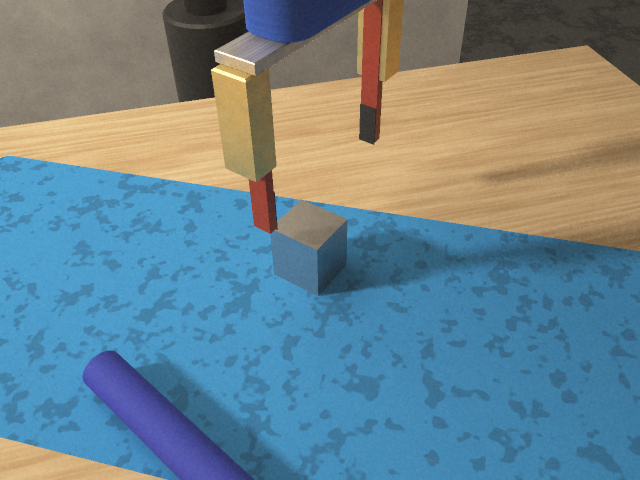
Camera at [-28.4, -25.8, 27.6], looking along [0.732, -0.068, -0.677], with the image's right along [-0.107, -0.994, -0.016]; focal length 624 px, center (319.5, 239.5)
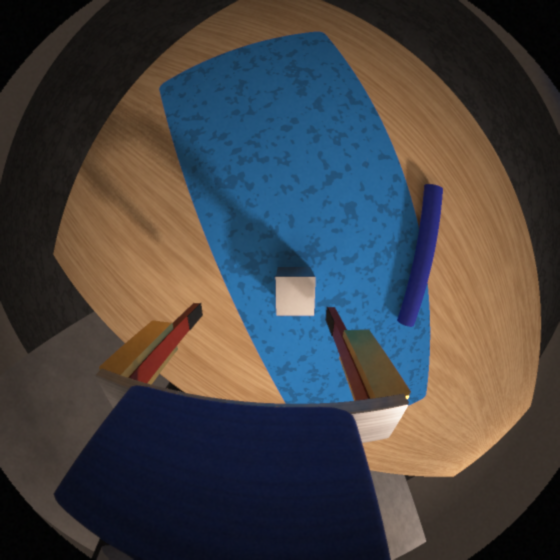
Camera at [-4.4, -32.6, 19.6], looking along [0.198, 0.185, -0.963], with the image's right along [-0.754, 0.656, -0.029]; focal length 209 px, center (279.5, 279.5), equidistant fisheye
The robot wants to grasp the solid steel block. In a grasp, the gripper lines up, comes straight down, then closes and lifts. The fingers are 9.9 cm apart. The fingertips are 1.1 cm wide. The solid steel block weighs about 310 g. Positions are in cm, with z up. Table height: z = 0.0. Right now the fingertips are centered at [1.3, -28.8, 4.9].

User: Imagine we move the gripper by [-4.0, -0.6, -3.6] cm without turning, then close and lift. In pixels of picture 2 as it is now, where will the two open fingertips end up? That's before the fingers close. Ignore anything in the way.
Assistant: [240, 263] and [349, 265]

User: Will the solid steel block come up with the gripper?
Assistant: No.
